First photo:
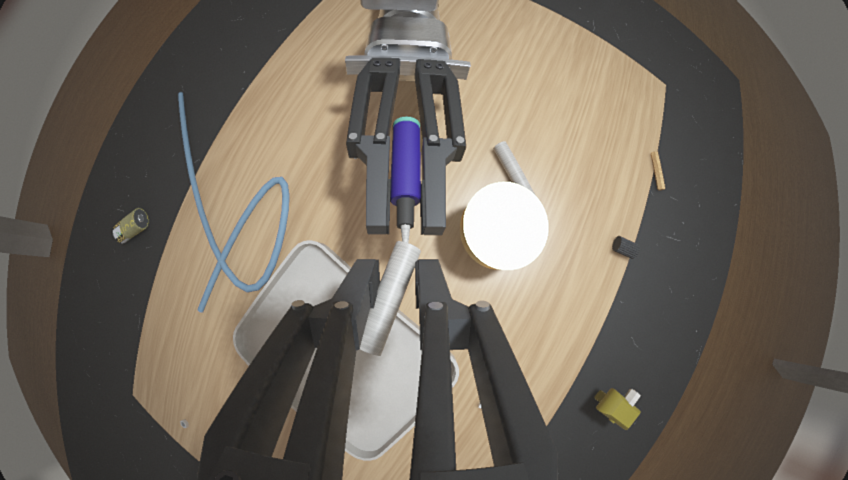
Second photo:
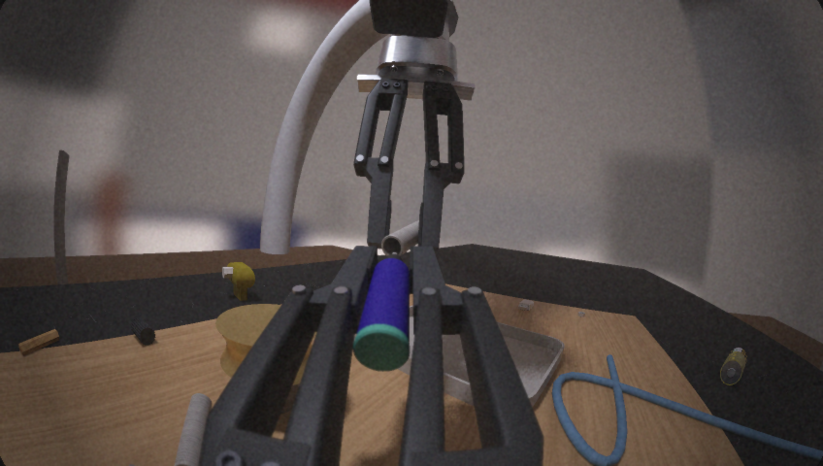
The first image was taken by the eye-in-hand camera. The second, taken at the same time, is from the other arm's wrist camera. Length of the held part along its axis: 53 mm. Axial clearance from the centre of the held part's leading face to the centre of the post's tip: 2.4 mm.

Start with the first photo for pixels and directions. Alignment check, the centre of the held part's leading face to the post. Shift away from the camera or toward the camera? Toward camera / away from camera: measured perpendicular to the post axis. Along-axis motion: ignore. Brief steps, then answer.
The first photo: leading end at [408, 246], post at [405, 244]
The second photo: leading end at [392, 247], post at [394, 254]
Let g be the gap along the axis, d the offset away from the first photo's camera, and s the offset to the right in the first photo
s ≈ 1.6 mm
In the first photo it looks 1.2 mm out along the axis: 0.95 g + 0.32 d = 1.2
In the second photo it looks 3.8 mm out along the axis: 0.38 g - 0.92 d - 0.1 s = 3.8
Solving: g = 2.4 mm, d = -3.3 mm
Answer: Away
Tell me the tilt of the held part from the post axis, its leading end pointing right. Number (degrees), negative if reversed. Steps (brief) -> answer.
Leading end at [408, 246]
50 mm back along its center line: [369, 345]
If it were straight, that would be at [409, 353]
The difference has a component of 40.2 px left
At about 2.22 px/mm, that's 40.2 / 2.22 = 18.1 mm
Its tail end leans asin(18.1 / 50) = 21° that way, so its leading end points right
Answer: +21
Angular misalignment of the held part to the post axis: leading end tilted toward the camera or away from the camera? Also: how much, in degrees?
Toward, 4°
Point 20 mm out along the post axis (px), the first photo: [405, 284]
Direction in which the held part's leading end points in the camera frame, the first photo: [0.35, -0.90, 0.27]
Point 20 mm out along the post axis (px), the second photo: [396, 241]
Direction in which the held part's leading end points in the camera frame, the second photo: [-0.36, 0.21, -0.91]
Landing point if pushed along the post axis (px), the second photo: [391, 248]
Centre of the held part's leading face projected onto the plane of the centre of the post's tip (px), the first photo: [408, 241]
